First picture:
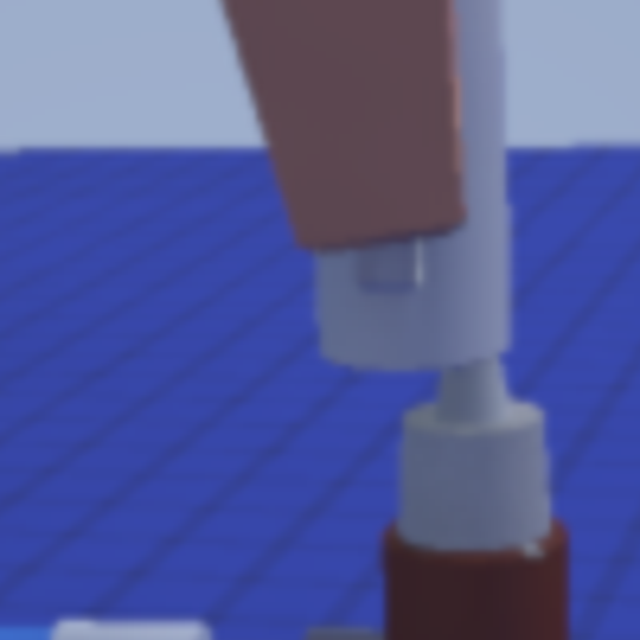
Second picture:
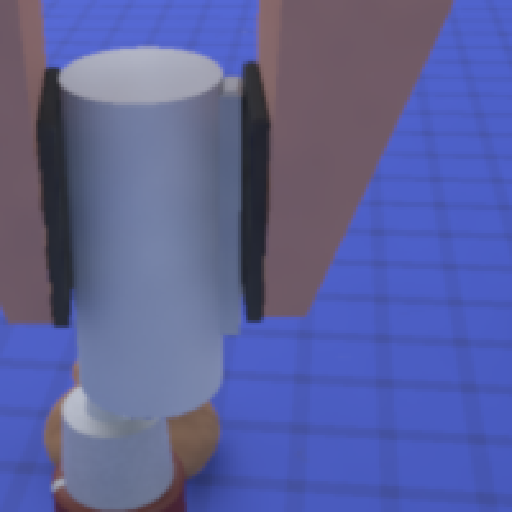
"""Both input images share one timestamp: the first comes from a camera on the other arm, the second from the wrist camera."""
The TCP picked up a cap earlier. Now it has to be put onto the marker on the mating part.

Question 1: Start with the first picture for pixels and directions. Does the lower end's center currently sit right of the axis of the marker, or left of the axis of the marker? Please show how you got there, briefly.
Lower end at (414, 349), marker at (471, 339)
Gap along the axis ≈ 0.3 mm
Pushed straight on, it lands at (414, 352)
Its miss has a component of 56.5 px left
Scale that way ≈ 10.05 px/mm
Offset = 56.5 / 10.05 = 5.6 mm
So: left

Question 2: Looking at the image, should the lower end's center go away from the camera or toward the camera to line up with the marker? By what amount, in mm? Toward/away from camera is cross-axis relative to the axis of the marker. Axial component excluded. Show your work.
The first picture: lower end at (414, 349), marker at (471, 339)
The second picture: lower end at (151, 376), marker at (110, 358)
Let g be the gap along the axis, d the offset away from the first picture's camera, and s the offset to the right in the first picture
s ≈ -5.6 mm
In the first picture it looks -0.9 mm out along the axis: 0.98 g + 0.22 d = -0.9
In the second picture it looks 5.2 mm across the axis (right is positive): -1.0 d - 0.01 s = 5.2
Solving: g = 0.2 mm, d = -5.1 mm
So: away, 5.1 mm

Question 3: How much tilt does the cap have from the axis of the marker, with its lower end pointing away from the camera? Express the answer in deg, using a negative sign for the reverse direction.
1

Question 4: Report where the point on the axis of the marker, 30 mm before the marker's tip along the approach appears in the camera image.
(465, 34)

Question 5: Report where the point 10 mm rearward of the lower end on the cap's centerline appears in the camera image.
(411, 249)

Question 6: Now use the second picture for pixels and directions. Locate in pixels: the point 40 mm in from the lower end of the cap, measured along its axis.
(141, 92)

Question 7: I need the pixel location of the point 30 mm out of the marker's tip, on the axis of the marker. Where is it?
(96, 156)

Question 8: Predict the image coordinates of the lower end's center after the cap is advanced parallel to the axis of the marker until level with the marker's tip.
(151, 378)

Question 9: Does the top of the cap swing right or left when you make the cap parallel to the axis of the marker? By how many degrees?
left, 1 degree

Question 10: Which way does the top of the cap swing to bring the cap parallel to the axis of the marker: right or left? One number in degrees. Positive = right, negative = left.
-1
